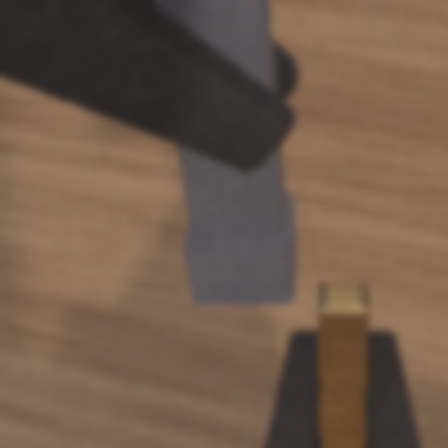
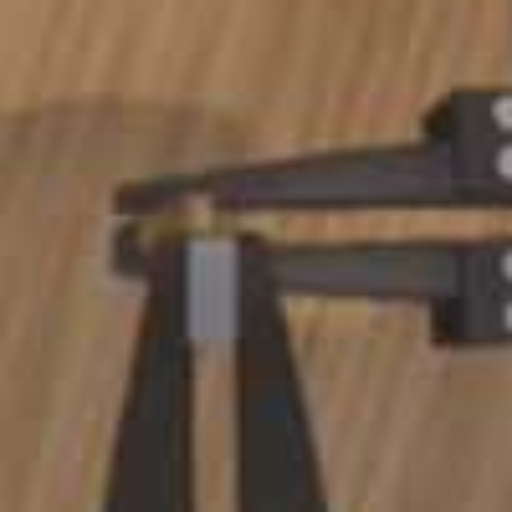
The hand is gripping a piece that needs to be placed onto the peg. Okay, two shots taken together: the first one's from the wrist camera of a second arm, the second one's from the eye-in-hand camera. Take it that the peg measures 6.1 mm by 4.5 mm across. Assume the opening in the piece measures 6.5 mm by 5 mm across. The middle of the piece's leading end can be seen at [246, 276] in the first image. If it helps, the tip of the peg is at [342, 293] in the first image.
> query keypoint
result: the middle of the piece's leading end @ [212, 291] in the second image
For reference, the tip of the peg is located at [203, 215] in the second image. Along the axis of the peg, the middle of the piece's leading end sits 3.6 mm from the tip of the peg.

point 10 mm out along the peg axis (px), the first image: [342, 242]
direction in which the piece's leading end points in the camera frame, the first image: [0.04, 0.68, 0.73]
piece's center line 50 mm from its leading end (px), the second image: [212, 290]
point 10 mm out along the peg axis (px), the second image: [219, 207]
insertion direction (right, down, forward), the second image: [-0.21, 0.06, 0.97]
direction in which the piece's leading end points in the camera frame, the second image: [0.01, 0.02, 1.00]
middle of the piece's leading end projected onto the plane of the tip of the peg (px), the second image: [206, 292]
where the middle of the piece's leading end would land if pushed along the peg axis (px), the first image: [249, 294]

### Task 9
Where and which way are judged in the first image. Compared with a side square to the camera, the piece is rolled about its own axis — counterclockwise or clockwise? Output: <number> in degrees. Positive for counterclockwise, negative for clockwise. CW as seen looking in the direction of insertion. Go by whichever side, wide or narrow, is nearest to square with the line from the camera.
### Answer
-10

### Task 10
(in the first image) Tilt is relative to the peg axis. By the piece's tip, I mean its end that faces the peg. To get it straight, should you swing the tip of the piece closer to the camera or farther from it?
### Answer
farther

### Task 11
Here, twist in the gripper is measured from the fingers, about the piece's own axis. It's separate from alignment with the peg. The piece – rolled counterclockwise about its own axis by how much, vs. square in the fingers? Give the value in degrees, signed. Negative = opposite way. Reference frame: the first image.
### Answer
0
